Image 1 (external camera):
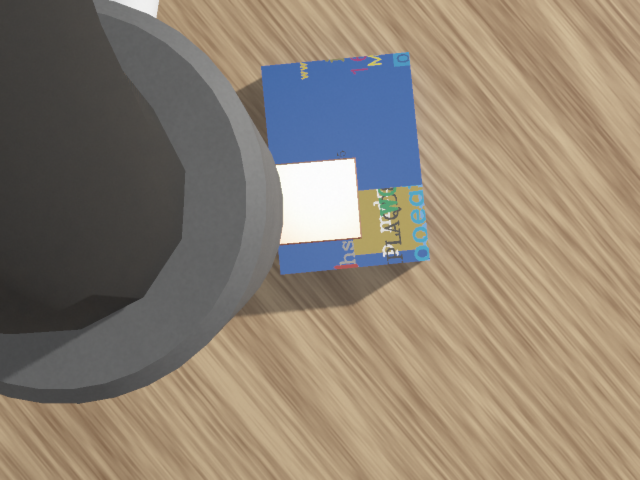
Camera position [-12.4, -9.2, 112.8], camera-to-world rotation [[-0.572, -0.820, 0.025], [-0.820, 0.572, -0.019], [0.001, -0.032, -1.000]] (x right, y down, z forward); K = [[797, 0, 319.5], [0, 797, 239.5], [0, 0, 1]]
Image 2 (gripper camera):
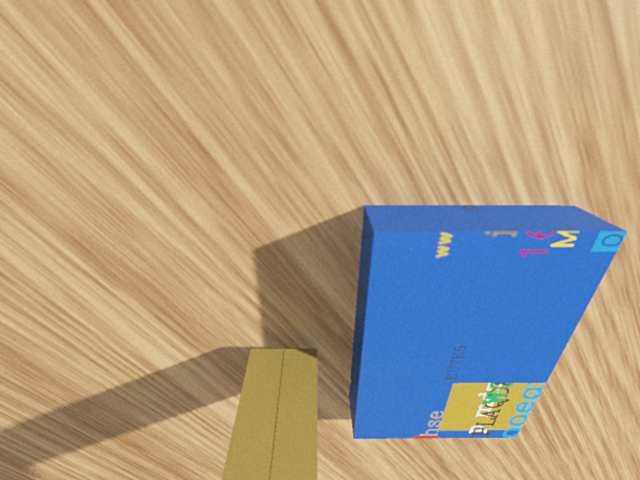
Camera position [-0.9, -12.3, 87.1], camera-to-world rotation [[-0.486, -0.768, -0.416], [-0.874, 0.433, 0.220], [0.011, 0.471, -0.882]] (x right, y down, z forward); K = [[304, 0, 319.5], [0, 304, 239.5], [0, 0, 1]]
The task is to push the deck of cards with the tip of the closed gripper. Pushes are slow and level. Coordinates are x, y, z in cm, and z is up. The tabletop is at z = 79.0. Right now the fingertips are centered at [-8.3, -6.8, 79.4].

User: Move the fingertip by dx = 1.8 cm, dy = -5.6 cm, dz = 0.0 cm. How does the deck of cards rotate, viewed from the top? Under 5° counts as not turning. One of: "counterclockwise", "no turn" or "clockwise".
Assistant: clockwise
